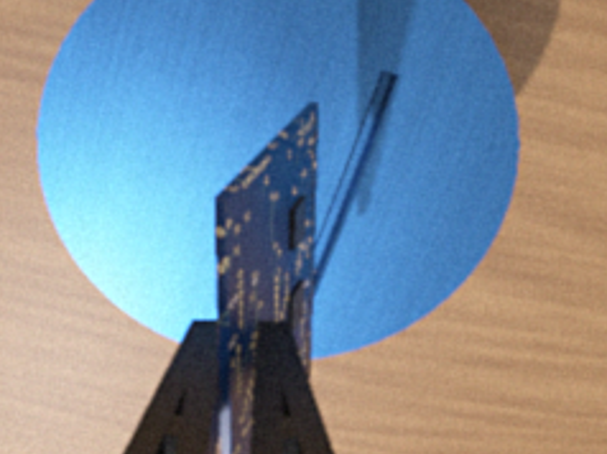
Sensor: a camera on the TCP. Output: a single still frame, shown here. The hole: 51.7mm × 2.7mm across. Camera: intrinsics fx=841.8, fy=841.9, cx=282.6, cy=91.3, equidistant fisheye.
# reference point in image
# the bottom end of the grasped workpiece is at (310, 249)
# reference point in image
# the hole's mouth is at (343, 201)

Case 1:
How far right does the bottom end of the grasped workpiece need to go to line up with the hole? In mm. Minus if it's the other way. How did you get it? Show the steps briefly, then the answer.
Leading end at (310, 249), hole at (343, 201)
Gap along the axis ≈ 20.4 mm
Pushed straight in, it lands at (307, 192)
Its miss has a component of 34.5 px left
Scale that way ≈ 5.39 px/mm
Offset = 34.5 / 5.39 = 6.4 mm
Answer: +6.4
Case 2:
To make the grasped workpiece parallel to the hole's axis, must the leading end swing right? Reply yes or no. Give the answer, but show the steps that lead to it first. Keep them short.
Leading end at (310, 249)
30 mm back along its center line: (250, 344)
If it were straight, that would be at (316, 365)
The difference has a component of 63.6 px left
At about 7.52 px/mm, that's 63.6 / 7.52 = 8.5 mm
Its tail end leans asin(8.5 / 30) = 16° that way, so its leading end points right
Answer: No
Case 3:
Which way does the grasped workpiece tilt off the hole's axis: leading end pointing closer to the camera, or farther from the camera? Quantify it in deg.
Farther, 7°
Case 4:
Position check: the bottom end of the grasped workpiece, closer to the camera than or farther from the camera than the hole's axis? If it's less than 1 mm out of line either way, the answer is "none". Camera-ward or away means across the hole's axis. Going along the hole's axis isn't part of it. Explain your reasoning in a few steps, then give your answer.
Leading end at (310, 249), hole at (343, 201)
Gap along the axis ≈ 20.4 mm
Pushed straight in, it lands at (307, 192)
Its miss has a component of 11.4 px closer to the camera
Scale that way ≈ 4.76 px/mm
Offset = 11.4 / 4.76 = 2.4 mm
Answer: Closer
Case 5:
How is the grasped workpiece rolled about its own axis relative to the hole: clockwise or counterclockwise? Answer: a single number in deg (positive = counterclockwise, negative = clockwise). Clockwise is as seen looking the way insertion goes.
+18
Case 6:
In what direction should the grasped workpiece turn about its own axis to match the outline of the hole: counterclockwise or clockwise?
Clockwise
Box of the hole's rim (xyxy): [293, 74, 398, 310]
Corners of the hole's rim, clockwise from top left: (384, 74), (398, 78), (306, 310), (293, 307)
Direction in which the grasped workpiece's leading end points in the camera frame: [0.29, -0.26, 0.92]
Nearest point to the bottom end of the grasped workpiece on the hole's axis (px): (350, 258)
